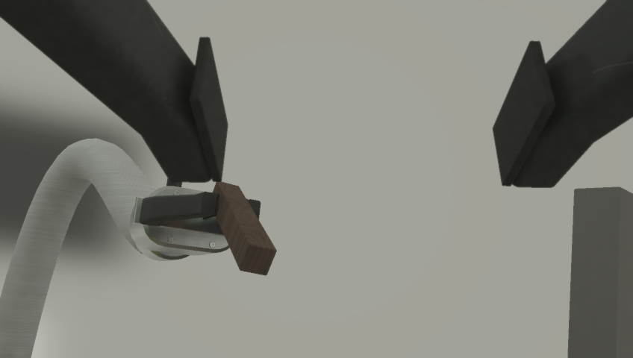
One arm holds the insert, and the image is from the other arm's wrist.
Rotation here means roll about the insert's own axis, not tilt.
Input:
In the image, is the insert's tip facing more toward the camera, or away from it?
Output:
toward
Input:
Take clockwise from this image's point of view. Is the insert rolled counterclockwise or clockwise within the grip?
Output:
clockwise
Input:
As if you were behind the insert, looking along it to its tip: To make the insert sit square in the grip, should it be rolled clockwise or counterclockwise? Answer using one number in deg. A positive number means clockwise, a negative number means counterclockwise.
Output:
4
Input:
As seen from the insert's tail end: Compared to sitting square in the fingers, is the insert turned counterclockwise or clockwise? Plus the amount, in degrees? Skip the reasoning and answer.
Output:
counterclockwise, 4 degrees
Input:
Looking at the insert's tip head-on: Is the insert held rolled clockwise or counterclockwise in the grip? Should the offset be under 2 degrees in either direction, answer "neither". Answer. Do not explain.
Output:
clockwise
